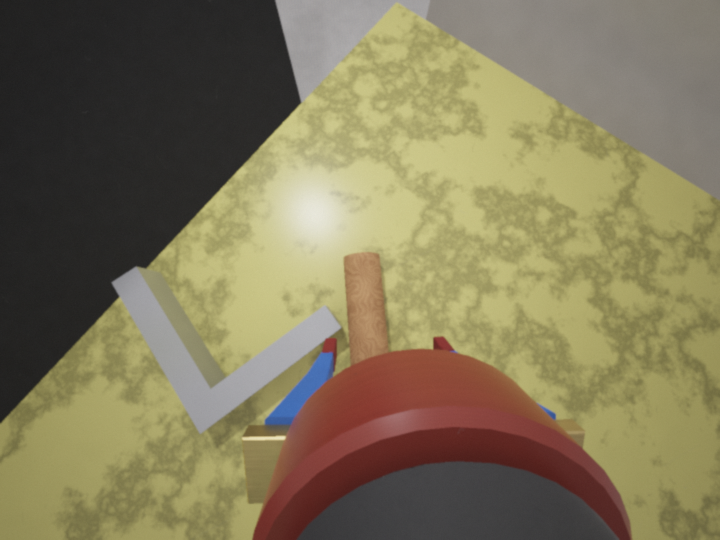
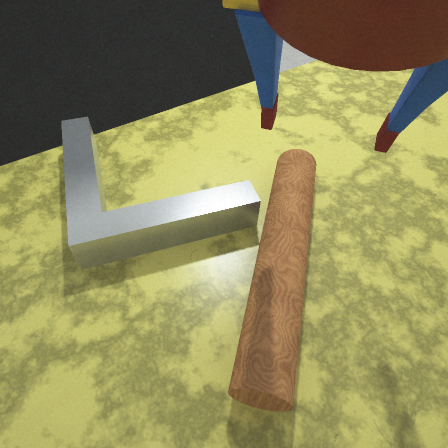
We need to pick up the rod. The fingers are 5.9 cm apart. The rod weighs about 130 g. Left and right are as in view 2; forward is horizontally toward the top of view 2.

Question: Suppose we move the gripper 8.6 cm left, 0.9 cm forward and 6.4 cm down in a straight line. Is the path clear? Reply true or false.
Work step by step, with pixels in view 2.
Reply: Path of the gripper's tip: (323, 131) to (185, 195)
Height above the table: 11.0 cm to 4.6 cm
Nothing is in the way.
Answer: true
